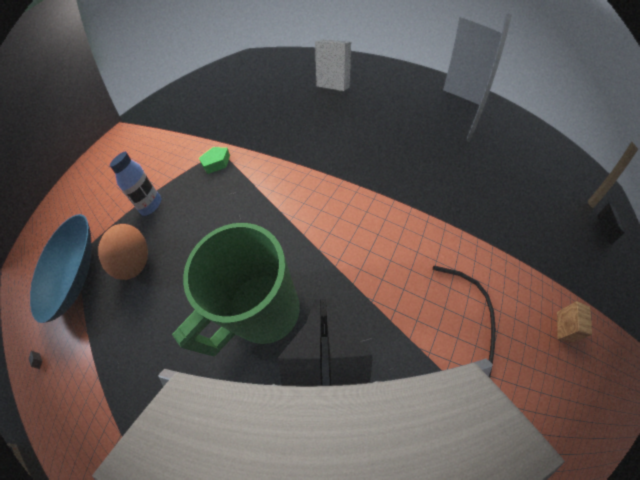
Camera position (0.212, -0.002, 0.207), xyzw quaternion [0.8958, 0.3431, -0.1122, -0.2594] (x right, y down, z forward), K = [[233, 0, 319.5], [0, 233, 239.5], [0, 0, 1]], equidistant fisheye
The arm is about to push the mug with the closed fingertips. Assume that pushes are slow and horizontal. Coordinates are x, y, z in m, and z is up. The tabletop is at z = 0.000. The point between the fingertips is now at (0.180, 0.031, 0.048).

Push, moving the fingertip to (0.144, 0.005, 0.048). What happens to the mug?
It slides along with almost no turn.

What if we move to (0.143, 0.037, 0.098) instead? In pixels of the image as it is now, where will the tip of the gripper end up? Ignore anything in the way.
(281, 233)

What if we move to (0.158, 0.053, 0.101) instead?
(319, 227)

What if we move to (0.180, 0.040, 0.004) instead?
(330, 314)

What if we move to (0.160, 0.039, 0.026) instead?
(311, 293)
